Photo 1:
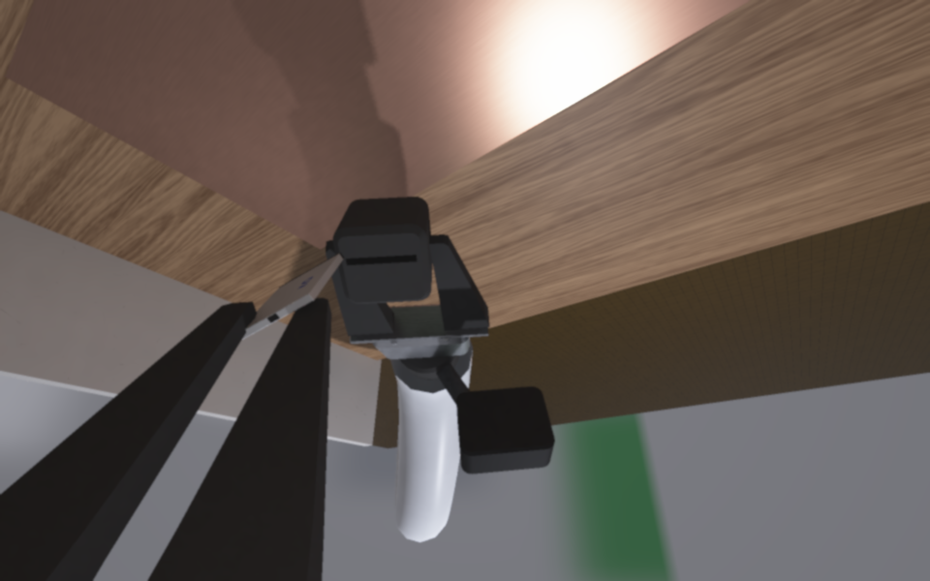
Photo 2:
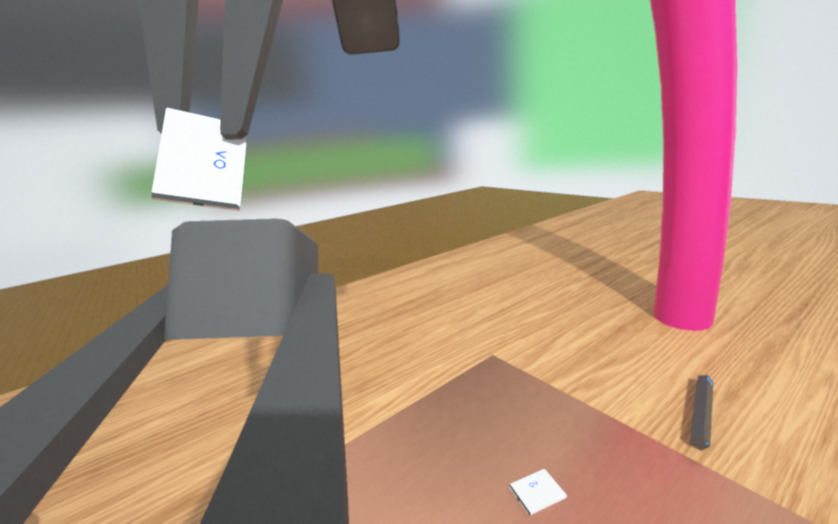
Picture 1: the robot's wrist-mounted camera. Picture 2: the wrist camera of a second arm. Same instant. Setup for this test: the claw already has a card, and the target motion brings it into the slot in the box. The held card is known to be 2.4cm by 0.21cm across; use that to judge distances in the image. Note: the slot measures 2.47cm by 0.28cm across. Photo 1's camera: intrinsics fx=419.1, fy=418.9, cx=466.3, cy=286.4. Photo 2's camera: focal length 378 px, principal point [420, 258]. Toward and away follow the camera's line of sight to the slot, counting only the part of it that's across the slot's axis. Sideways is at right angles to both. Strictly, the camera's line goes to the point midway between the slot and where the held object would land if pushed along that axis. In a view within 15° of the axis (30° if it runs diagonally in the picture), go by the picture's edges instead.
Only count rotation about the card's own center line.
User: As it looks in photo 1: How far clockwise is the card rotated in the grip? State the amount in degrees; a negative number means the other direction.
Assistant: -27
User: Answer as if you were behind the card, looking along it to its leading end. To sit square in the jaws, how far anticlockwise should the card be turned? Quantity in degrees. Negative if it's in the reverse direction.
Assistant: -27
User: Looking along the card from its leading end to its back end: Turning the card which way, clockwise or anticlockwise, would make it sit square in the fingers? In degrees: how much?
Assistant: 27° anticlockwise
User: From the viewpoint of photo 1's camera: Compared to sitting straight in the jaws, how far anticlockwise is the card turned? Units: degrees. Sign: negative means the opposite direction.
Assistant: 27
